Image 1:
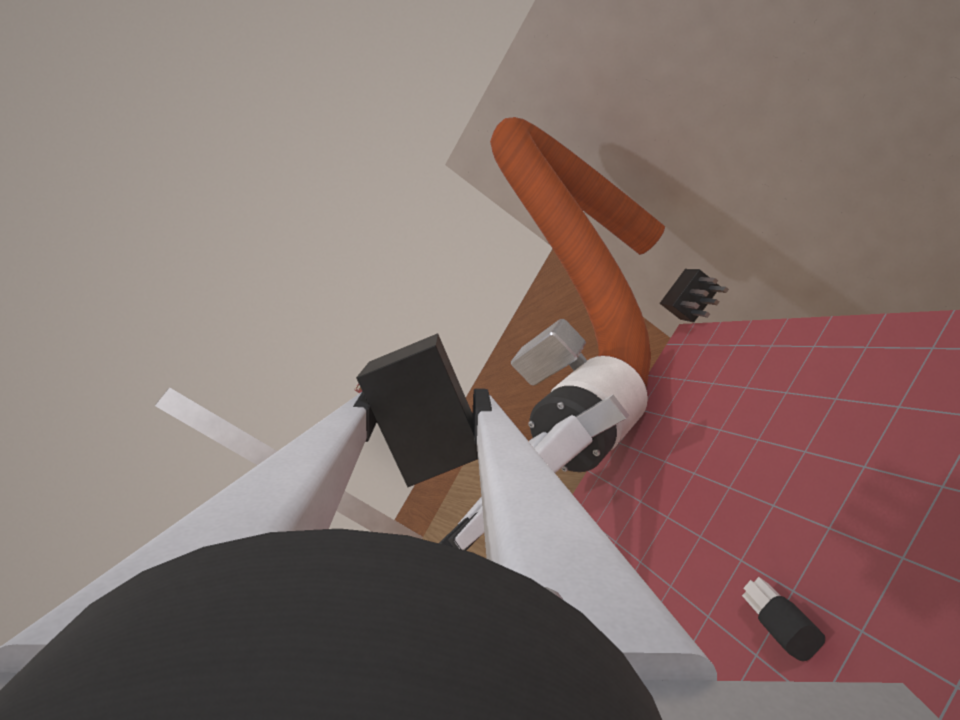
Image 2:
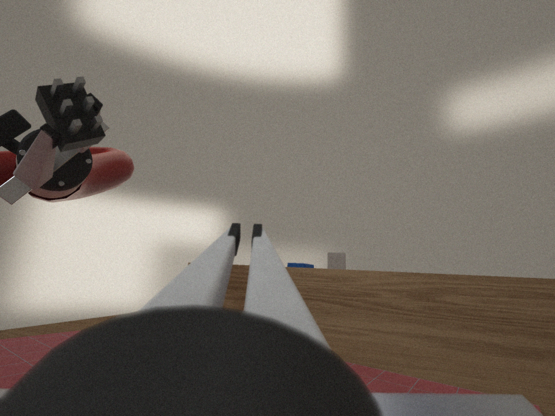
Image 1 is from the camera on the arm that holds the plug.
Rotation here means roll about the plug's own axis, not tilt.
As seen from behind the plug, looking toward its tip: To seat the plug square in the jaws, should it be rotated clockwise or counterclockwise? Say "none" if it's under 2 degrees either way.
clockwise
